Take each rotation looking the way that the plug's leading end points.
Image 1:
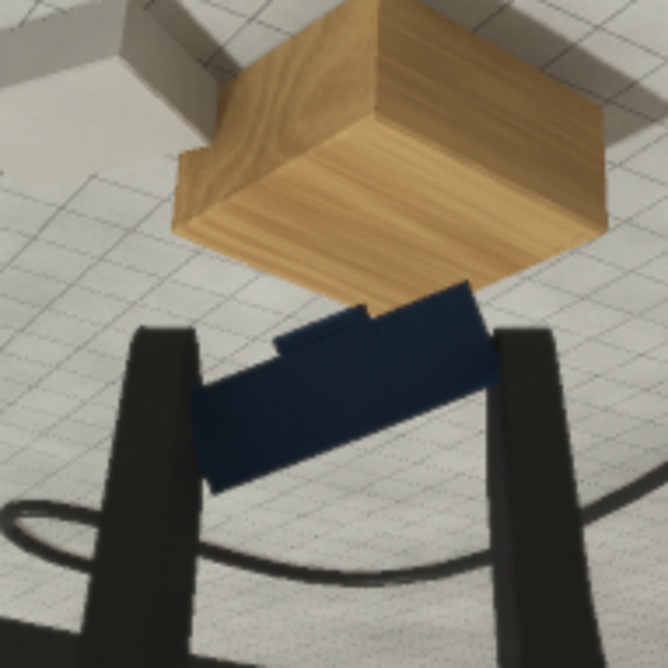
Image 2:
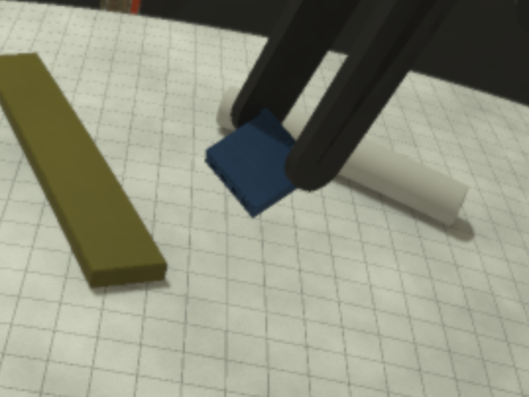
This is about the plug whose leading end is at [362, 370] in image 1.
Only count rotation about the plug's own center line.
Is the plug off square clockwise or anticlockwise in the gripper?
Anticlockwise
